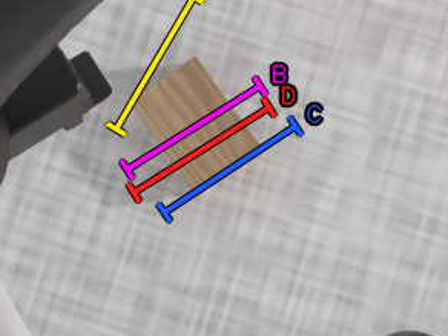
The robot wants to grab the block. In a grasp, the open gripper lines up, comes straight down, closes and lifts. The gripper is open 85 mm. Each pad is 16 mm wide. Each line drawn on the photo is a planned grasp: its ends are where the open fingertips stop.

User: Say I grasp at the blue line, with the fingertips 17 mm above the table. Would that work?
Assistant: Yes.
